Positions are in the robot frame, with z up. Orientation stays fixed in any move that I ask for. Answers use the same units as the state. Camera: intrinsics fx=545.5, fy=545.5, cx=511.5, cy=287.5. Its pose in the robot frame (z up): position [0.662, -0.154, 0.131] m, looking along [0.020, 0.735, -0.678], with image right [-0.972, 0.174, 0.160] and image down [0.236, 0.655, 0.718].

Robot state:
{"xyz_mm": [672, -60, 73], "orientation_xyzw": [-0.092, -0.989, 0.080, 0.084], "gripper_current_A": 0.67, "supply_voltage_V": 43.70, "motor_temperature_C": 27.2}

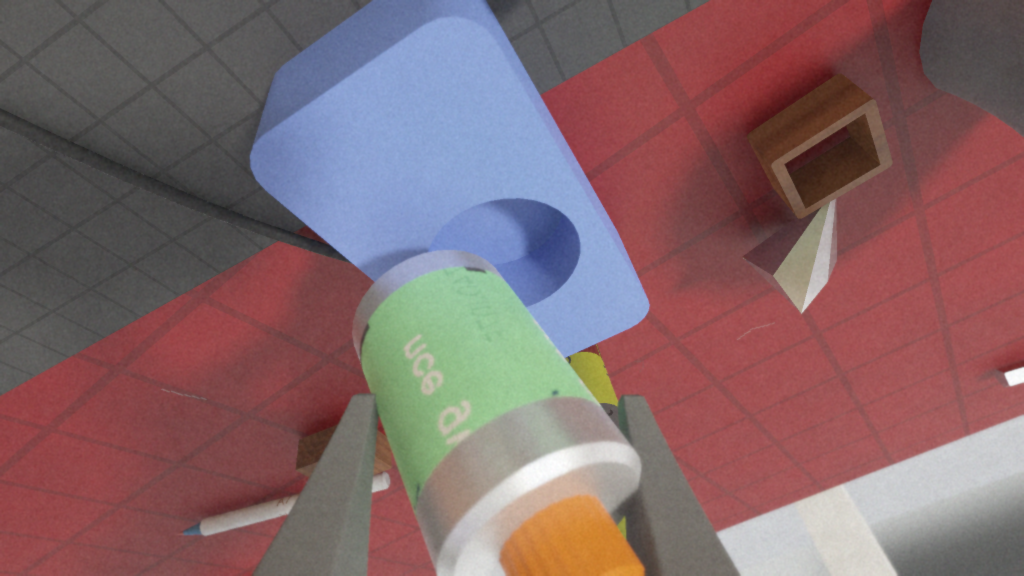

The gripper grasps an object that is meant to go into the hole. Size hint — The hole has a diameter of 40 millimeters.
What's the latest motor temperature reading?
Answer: 27.2 C
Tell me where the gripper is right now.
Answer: [672, -60, 73]
